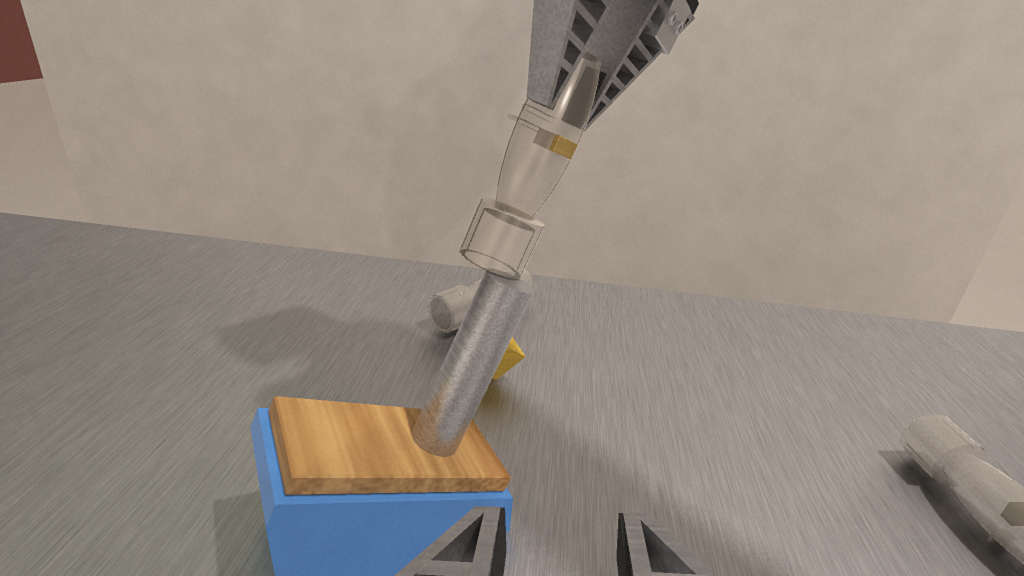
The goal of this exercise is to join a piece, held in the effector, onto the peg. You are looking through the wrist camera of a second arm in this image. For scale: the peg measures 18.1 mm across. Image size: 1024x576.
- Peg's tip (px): (510, 280)
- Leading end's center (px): (490, 263)
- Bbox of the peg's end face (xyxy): [486, 268, 534, 293]
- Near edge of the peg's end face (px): (507, 286)
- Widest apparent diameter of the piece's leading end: 68 px
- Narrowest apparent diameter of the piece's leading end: 15 px
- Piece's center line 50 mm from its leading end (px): (548, 130)
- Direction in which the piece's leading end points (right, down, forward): [-0.40, 0.88, 0.24]
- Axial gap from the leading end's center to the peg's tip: 0.4 mm
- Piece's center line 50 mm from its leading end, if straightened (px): (551, 131)
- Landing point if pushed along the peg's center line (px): (489, 264)
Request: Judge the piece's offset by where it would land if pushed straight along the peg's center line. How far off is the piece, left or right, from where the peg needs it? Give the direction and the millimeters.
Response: 8.8 mm left
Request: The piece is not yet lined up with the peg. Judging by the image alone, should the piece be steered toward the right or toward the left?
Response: Toward the right
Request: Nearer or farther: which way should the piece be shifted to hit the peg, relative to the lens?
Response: Nearer
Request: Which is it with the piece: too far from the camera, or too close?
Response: Too far from the camera, 9.2 mm.
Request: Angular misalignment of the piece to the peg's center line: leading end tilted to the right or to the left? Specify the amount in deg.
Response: Right, 1.1°
